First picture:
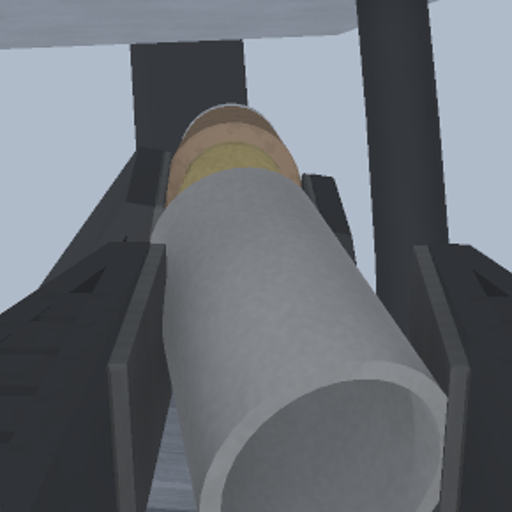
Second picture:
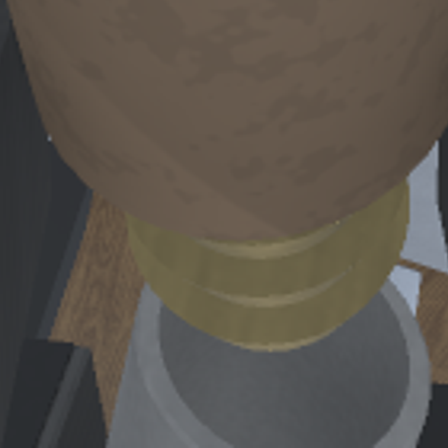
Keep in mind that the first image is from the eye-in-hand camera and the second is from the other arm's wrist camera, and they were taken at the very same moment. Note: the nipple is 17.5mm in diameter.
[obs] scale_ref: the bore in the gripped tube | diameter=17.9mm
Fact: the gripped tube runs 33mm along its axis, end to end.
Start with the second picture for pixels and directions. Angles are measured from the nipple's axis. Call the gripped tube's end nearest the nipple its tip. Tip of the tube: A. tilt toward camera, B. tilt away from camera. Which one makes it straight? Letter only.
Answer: A
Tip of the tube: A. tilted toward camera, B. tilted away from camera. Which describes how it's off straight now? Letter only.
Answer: B
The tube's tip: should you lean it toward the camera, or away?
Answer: toward
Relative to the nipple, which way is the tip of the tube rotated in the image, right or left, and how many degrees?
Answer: Right, 16 degrees
